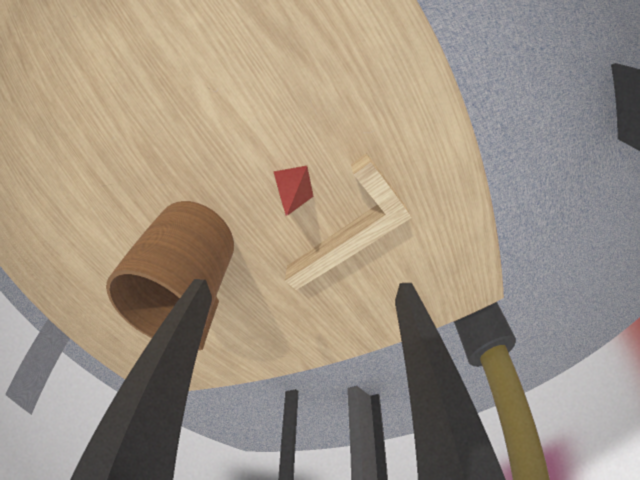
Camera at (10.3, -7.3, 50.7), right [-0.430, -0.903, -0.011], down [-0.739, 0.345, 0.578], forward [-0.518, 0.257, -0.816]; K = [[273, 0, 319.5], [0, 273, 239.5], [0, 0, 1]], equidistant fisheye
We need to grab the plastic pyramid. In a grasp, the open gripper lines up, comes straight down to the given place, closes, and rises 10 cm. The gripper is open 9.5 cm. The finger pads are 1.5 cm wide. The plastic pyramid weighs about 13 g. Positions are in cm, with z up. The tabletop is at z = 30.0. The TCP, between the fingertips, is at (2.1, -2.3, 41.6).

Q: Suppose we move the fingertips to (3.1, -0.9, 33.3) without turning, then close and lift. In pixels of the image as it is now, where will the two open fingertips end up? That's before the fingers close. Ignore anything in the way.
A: (223, 205) and (350, 205)

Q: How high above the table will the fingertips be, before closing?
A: 3.3 cm

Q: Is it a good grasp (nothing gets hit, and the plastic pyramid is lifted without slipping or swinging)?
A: Yes.
